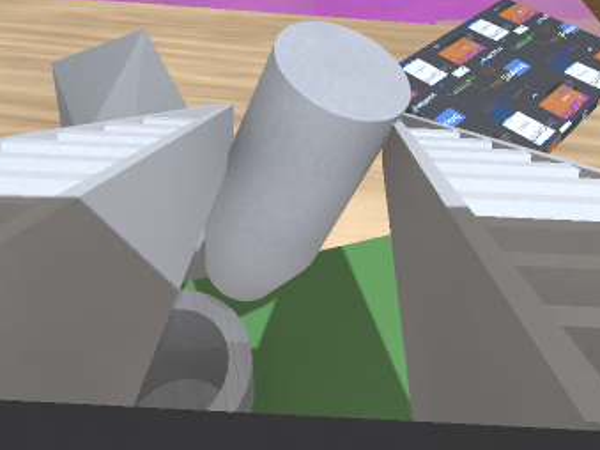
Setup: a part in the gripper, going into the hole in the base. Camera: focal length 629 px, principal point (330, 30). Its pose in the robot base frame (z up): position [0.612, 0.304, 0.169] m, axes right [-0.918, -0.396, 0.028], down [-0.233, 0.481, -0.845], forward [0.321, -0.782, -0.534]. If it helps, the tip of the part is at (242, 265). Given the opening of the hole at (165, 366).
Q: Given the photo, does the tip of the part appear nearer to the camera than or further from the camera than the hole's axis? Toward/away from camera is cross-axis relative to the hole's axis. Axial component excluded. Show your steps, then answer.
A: Bottom at (242, 265), hole at (165, 366)
Gap along the axis ≈ 11.5 mm
Pushed straight in, it lands at (245, 301)
Its miss has a component of 43.8 px further from the camera
Scale that way ≈ 4.67 px/mm
Offset = 43.8 / 4.67 = 9.4 mm
=> further
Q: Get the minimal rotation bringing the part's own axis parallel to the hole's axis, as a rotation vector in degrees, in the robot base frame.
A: [-6, 19, 0]
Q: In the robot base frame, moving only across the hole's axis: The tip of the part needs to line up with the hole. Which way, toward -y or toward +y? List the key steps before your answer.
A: Move to the right ≈ -16.6 mm, along [-0.77, -0.63, 0.00]
Move further from the camera ≈ -9.4 mm, along [0.63, -0.77, 0.00]
y: -16.6 × -0.63 + -9.4 × -0.77 = 17.7 mm
=> +y
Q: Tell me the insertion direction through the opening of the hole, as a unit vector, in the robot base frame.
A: [0.00, 0.00, -1.00]
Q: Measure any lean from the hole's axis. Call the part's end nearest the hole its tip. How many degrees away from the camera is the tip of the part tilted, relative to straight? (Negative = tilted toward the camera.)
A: 8°
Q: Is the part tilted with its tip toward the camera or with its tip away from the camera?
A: It's tilted 8° with its tip away from the camera.
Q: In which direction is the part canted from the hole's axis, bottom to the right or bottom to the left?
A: left
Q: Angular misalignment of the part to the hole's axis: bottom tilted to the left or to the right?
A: left
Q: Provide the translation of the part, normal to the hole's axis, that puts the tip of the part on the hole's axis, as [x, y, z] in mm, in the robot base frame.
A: [6.9, 17.8, 0.0]
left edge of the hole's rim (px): (98, 382)
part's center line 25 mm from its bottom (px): (284, 183)
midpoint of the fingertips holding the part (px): (308, 132)
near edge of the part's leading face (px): (247, 301)
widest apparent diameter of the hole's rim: 140 px
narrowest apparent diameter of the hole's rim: 114 px
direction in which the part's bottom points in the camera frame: [-0.37, 0.77, 0.53]
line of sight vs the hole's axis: 32°
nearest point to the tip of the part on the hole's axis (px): (157, 329)
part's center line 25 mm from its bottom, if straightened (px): (235, 172)
